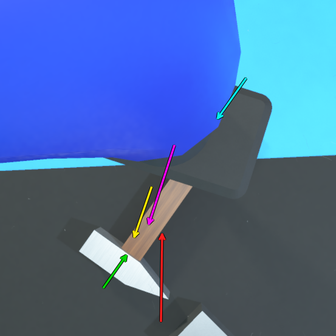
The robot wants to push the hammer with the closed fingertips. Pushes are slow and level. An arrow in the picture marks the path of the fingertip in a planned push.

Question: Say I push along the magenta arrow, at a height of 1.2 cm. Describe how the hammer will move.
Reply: It slides, and turns clockwise by about 20° (seen from above).
